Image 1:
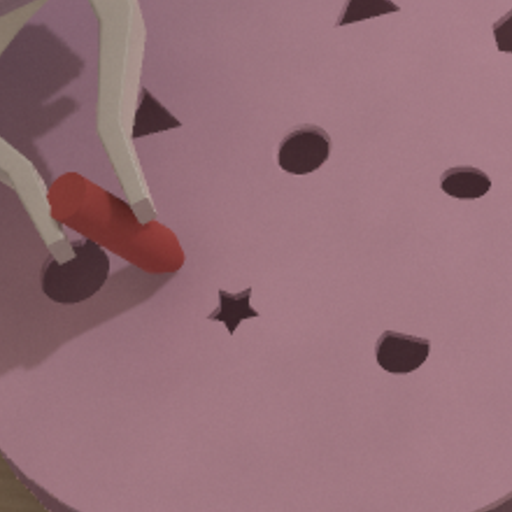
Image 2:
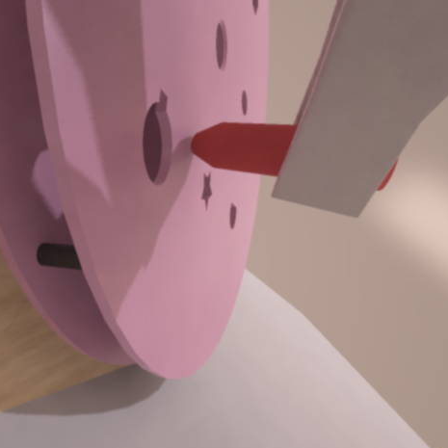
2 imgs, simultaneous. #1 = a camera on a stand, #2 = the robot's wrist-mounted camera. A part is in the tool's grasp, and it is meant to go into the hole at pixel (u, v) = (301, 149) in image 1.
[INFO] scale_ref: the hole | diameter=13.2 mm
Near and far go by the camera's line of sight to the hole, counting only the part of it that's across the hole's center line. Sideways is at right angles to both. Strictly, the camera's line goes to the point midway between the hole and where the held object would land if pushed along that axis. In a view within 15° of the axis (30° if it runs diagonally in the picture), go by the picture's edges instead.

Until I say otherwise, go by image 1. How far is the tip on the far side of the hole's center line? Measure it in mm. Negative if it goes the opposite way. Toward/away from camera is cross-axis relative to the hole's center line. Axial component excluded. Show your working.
Image 1: tip at [174, 260], hole at [301, 149]
Image 2: tip at [197, 143], hole at [221, 46]
Let g be the gap along the axis, d the offset away from image 1's camera, and s the offset to the right in image 1
s ≈ -39.0 mm
In image 1 it looks -12.9 mm out along the axis: 0.59 g + 0.8 d + 0.04 s = -12.9
In image 2 it looks -6.7 mm out along the axis: 0.98 g - 0.04 d + 0.22 s = -6.7
Solving: g = 1.3 mm, d = -15.1 mm
Answer: -15.1
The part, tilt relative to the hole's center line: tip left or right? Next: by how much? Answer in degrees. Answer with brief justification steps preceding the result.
Tip at [174, 260]
30 mm back along its center line: [100, 216]
If it were straight, that would be at [140, 192]
The difference has a component of 47.3 px left
At about 4.35 px/mm, that's 47.3 / 4.35 = 10.9 mm
Its rear end leans asin(10.9 / 30) = 21° that way, so its tip points right
Answer: Right, 21°
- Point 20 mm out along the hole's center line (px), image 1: [282, 103]
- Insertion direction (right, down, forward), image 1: [0.23, 0.67, 0.71]
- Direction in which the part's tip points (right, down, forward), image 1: [0.55, 0.48, 0.69]
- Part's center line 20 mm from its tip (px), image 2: [269, 150]
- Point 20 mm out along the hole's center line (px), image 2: [294, 31]
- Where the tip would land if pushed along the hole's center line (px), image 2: [193, 144]
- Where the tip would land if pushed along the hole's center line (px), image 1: [176, 262]
